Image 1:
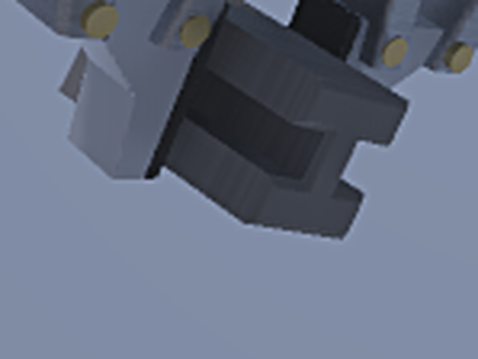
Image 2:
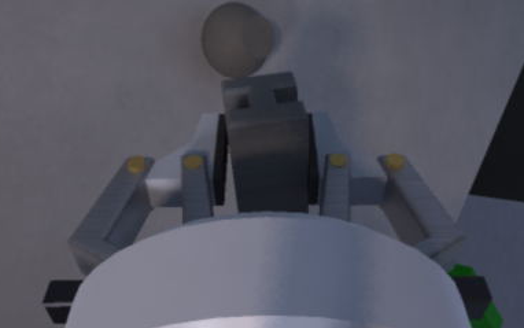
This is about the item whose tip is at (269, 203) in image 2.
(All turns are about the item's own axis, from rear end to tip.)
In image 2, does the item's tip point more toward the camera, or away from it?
away
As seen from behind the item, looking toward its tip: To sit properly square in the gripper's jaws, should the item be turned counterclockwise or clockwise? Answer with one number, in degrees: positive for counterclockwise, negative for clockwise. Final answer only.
-8
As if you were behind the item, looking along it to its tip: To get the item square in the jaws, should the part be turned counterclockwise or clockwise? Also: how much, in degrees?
clockwise, 8 degrees
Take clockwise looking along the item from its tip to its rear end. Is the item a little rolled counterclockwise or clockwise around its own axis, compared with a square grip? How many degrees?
clockwise, 8 degrees
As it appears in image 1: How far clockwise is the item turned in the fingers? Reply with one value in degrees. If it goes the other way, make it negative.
8
